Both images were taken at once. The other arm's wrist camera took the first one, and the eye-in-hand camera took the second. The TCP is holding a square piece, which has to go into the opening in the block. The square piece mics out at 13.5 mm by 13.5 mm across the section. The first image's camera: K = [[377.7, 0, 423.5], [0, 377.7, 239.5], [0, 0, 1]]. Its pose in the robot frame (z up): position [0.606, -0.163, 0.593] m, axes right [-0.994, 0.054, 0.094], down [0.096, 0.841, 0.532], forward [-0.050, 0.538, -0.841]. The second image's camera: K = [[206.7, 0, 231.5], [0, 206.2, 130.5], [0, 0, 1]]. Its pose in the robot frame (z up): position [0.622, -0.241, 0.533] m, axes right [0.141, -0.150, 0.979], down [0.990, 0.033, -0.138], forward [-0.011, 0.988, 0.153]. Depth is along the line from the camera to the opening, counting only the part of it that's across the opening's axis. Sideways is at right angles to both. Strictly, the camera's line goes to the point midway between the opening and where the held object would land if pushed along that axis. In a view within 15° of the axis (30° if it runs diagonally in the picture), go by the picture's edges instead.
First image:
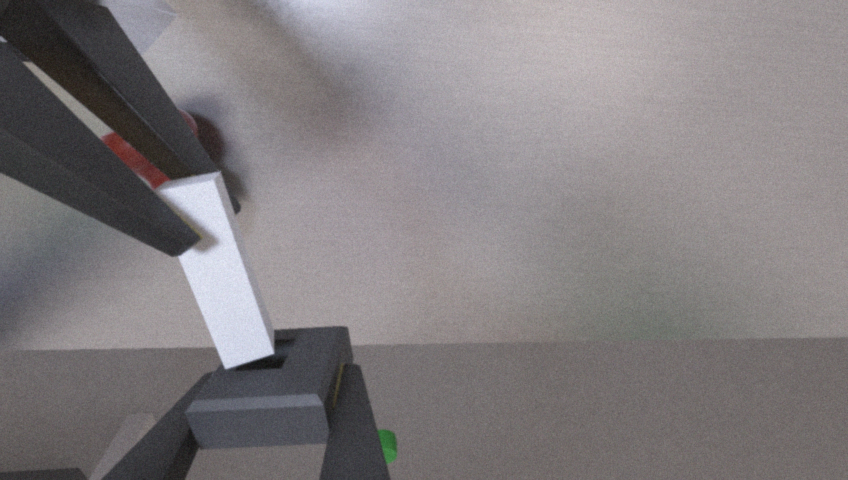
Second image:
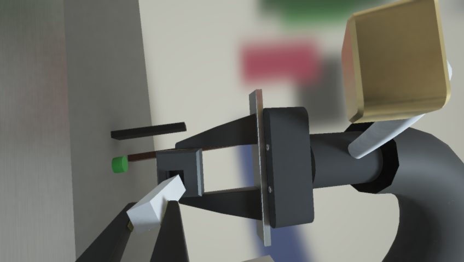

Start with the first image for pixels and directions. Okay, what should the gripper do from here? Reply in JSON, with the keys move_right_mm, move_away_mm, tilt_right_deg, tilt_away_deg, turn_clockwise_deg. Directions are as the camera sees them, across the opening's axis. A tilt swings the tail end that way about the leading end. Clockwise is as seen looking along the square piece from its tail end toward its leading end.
{"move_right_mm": 3.7, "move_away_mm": -2.3, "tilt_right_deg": 3, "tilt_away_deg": -2, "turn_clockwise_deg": 21}
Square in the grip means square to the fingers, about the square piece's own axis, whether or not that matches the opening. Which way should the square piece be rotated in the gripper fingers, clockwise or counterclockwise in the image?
Clockwise
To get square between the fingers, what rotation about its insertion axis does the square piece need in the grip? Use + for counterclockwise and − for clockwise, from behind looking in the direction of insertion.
-21.0°
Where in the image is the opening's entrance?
(266, 353)
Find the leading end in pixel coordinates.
(251, 348)
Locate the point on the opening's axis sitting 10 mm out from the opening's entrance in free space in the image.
(259, 327)
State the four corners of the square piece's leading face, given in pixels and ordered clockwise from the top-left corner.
(230, 343), (273, 329), (274, 353), (225, 369)
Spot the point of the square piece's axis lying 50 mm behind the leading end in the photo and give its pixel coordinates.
(192, 191)
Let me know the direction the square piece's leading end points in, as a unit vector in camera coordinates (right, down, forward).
[0.13, 0.92, 0.38]
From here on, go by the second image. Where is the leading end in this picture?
(174, 185)
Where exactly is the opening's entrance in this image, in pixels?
(175, 179)
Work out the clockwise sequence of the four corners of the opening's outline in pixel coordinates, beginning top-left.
(165, 170), (183, 169), (184, 188), (166, 188)
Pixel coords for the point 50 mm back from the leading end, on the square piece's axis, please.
(146, 215)
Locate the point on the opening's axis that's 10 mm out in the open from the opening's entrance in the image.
(170, 182)
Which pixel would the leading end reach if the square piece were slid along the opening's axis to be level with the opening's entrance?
(175, 185)
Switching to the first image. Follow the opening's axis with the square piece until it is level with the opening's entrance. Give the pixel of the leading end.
(253, 354)
